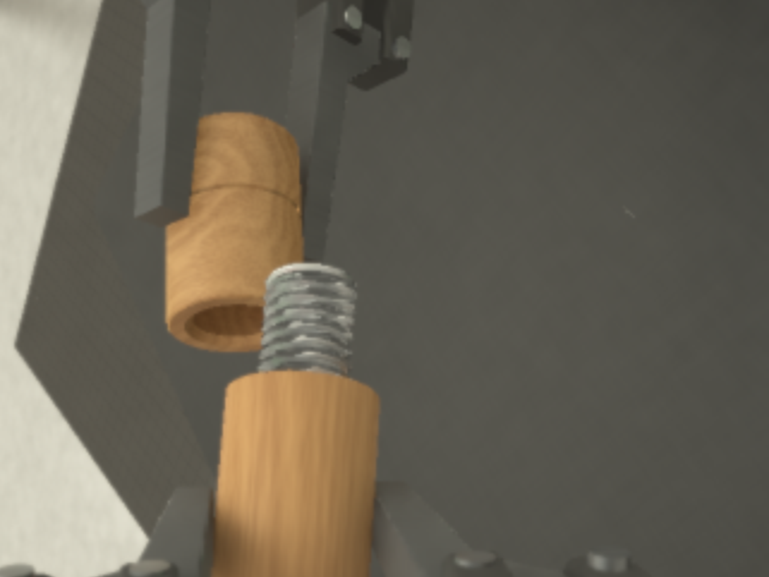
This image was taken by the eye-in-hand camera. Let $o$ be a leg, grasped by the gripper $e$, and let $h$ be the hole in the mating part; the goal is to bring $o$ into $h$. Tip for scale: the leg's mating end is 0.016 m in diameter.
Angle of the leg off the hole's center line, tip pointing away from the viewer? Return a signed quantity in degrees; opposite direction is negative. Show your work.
If it were straight, the leg would be seen about 64° from end-on
It's seen about 64° from end-on
Its tail end leans 64 - 64 = 0°
So: 0

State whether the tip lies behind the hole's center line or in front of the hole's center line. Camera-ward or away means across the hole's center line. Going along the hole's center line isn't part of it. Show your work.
Tip at [311, 283], hole at [236, 326]
Gap along the axis ≈ 1.8 mm
Pushed straight in, it lands at [310, 273]
Its miss has a component of 49.9 px toward the viewer
Scale that way ≈ 2.32 px/mm
Offset = 49.9 / 2.32 = 21.5 mm
So: in front
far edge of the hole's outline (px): [239, 343]
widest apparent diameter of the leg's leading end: 84 px
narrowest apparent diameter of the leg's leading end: 38 px
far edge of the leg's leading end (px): [309, 301]
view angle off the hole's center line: 67 degrees
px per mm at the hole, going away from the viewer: 2.0
